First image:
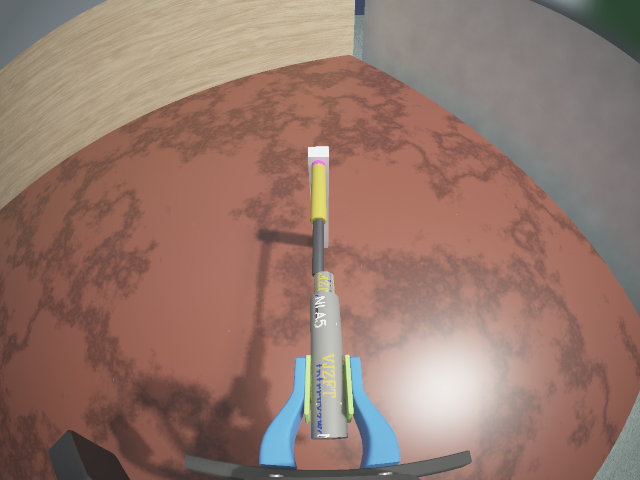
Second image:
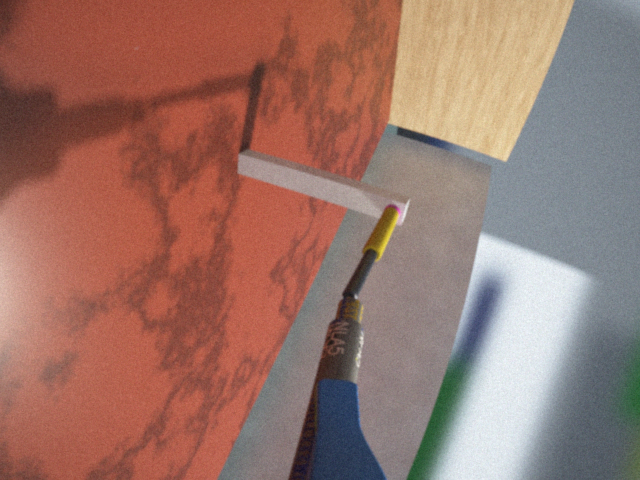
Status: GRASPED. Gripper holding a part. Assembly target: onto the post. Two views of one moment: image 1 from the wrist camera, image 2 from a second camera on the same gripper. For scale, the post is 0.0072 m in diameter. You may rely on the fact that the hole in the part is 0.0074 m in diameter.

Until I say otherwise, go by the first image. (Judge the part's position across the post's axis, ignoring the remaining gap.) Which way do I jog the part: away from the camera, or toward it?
away
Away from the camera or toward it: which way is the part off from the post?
toward
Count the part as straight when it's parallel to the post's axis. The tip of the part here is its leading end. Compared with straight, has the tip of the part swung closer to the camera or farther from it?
farther
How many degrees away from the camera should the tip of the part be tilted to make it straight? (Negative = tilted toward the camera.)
-10.8°
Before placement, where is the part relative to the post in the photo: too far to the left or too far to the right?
It's too far to the right.
